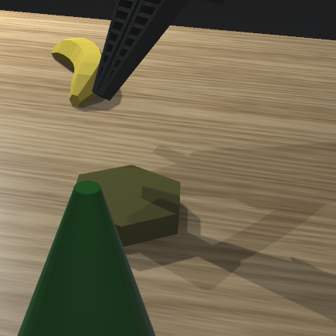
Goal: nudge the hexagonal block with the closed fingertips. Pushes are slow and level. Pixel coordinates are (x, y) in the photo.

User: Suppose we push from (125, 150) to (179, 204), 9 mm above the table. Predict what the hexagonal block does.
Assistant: It slides, and turns clockwise by about 25° (seen from above).
